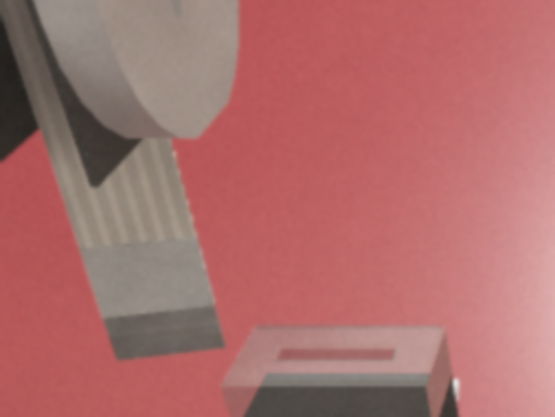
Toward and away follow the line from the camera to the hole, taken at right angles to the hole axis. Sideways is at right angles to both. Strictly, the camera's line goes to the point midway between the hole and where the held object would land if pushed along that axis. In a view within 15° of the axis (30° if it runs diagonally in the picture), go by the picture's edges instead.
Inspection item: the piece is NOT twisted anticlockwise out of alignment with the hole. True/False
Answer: False
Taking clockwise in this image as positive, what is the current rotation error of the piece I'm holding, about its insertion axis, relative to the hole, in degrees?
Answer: -15°
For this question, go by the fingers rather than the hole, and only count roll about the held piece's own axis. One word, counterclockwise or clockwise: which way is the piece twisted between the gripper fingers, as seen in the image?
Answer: counterclockwise
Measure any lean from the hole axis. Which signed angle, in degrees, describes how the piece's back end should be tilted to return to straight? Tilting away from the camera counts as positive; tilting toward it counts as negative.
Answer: -3°
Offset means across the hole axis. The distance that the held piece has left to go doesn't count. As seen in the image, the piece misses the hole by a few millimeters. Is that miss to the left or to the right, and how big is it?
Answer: To the left, 12.4 mm
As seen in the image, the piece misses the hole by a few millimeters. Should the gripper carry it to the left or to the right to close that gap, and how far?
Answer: To the right, 12.4 mm
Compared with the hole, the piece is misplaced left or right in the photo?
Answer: Left
